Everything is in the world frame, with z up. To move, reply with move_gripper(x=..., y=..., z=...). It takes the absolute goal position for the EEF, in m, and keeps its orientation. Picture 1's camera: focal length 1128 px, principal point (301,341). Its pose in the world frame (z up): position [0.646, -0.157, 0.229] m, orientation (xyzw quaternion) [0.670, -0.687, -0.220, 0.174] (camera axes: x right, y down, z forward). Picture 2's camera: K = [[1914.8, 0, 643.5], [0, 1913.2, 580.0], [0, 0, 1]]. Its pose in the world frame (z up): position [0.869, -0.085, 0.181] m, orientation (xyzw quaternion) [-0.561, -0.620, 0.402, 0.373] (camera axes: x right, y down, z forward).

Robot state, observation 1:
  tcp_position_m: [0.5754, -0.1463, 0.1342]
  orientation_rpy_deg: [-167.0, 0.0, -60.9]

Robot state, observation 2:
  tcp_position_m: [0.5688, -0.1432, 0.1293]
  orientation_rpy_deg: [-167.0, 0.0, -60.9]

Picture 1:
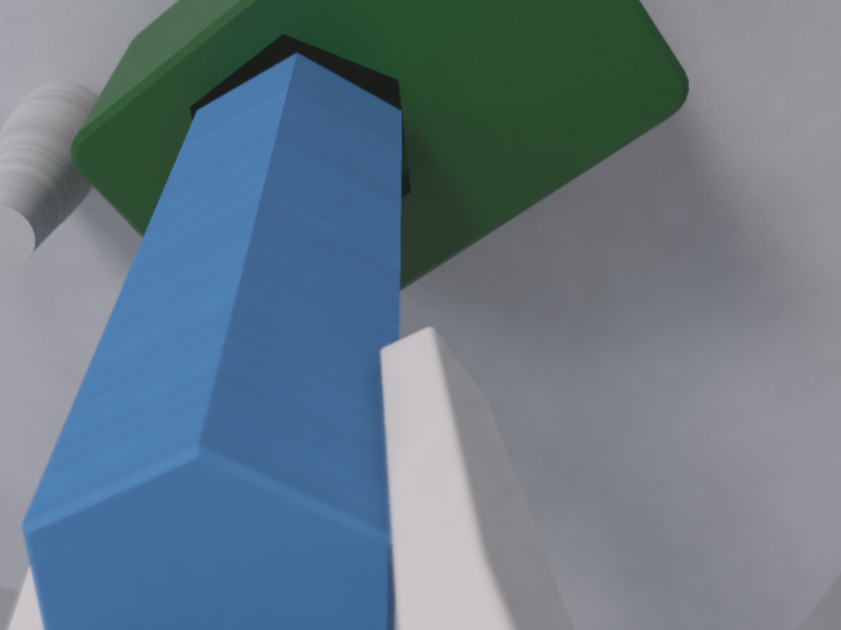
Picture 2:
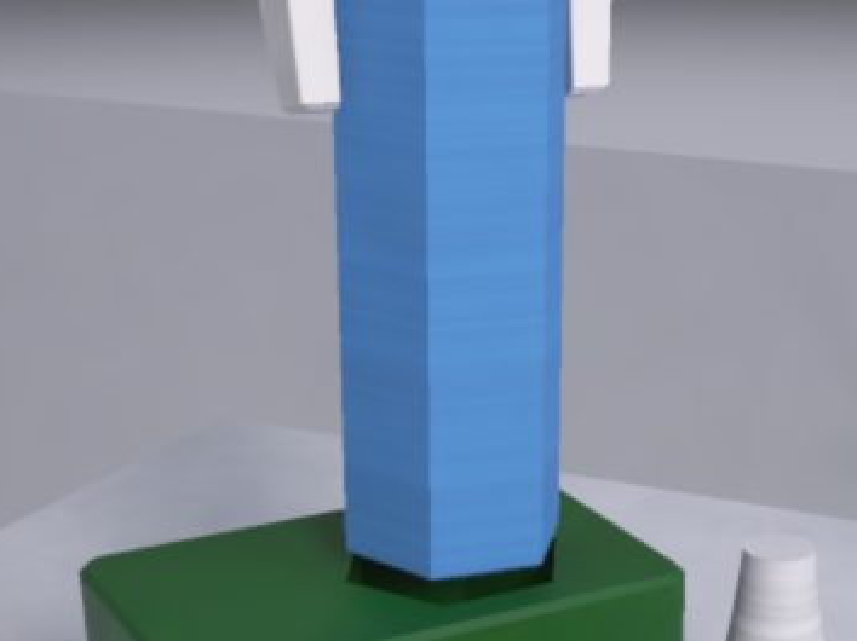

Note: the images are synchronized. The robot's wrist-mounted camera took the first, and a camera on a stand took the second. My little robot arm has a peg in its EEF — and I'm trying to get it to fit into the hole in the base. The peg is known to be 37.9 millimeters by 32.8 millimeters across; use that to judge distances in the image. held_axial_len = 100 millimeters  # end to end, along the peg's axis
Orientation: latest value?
[-167.0, 0.0, -60.9]

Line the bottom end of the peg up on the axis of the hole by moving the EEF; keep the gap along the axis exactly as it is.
move_gripper(x=0.5699, y=-0.1433, z=0.1293)
